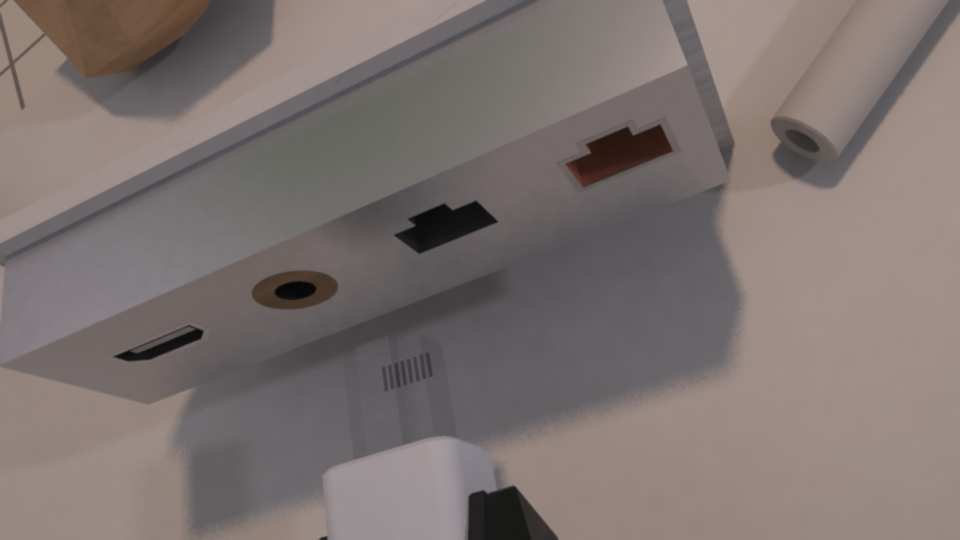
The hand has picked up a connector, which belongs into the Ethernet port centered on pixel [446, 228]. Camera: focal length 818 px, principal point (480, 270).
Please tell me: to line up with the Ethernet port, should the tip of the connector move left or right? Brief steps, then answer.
Tip at (392, 350), Ethernet port at (446, 228)
Gap along the axis ≈ 10.7 mm
Pushed straight in, it lands at (381, 280)
Its miss has a component of 72.6 px left
Scale that way ≈ 7.45 px/mm
Offset = 72.6 / 7.45 = 9.7 mm
Answer: right
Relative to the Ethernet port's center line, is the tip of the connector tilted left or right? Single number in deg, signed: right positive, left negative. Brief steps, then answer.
Tip at (392, 350)
20 mm back along its center line: (412, 500)
If it were straight, that would be at (415, 499)
The difference has a component of 3.1 px left
At about 8.12 px/mm, that's 3.1 / 8.12 = 0.4 mm
Its back end leans asin(0.4 / 20) = 1° that way, so its tip points right
Answer: 1
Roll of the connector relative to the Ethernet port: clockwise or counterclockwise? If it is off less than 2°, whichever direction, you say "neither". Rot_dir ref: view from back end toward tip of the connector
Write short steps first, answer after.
Across its tip, its midline runs from (356, 363) to (430, 337)
Matched to the Ethernet port, that would run from (356, 363) to (430, 337)
So it's rolled about 0°
Answer: neither
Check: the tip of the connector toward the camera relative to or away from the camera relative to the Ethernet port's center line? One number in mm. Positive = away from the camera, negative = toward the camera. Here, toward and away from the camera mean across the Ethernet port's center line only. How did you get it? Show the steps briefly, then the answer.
Tip at (392, 350), Ethernet port at (446, 228)
Gap along the axis ≈ 10.7 mm
Pushed straight in, it lands at (381, 280)
Its miss has a component of 40.4 px away from the camera
Scale that way ≈ 3.49 px/mm
Offset = 40.4 / 3.49 = 11.6 mm
Answer: 11.6
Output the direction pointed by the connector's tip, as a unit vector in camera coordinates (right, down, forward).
[-0.17, -0.88, 0.43]
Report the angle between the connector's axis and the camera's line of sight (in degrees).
69°
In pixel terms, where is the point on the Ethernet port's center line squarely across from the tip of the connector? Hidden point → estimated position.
(461, 302)
